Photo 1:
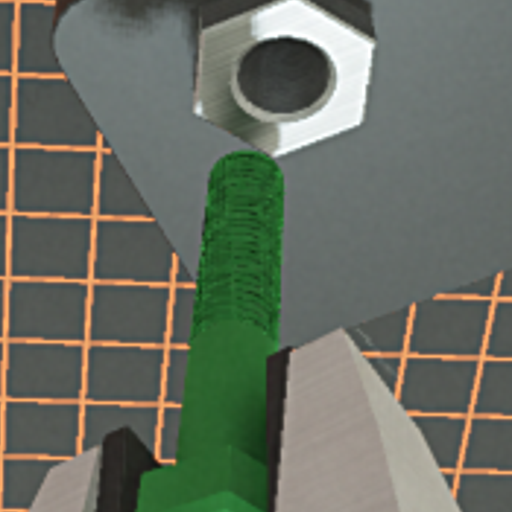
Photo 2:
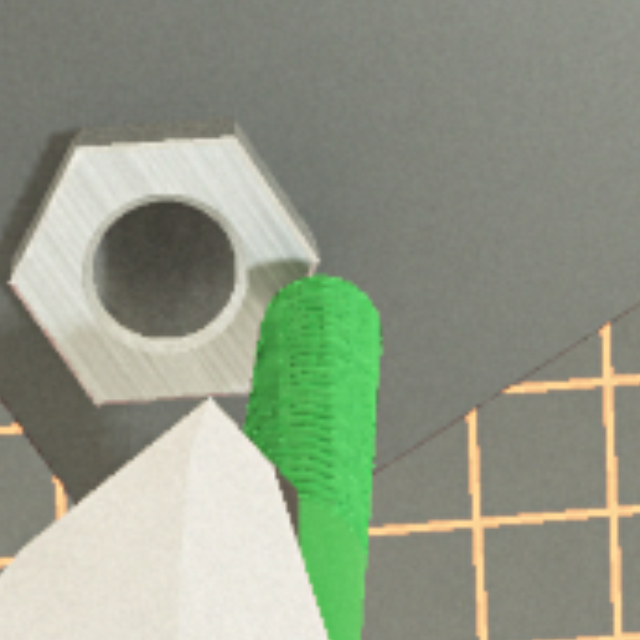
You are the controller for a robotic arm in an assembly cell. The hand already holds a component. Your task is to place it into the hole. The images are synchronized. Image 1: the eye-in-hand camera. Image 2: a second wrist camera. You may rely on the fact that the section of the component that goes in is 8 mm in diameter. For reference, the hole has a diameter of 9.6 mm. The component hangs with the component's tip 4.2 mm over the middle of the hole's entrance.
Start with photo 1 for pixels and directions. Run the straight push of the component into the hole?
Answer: No. Swing the component's tail end 4° right and 8° farther from the camera, pivoting on its tip. Move the component 5 mm right and 9 mm closer to the camera. Then push it straight in.
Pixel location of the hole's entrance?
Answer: [284, 79]
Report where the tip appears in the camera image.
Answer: [246, 181]
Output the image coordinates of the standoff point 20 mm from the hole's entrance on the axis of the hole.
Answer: [295, 206]
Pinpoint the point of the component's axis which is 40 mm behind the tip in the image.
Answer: [225, 444]
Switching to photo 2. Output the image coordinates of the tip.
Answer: [321, 329]
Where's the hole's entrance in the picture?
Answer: [164, 274]
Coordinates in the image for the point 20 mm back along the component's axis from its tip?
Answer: [303, 483]
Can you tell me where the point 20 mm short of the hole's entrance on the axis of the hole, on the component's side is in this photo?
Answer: [167, 388]
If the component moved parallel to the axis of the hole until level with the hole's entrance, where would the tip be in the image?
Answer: [317, 306]
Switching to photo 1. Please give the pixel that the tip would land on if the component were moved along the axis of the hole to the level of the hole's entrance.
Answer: [245, 156]
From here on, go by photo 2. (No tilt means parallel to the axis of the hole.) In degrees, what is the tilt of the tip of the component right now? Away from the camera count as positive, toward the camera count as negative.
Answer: -5°
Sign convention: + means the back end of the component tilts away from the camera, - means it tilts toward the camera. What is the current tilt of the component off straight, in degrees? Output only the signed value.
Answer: +5
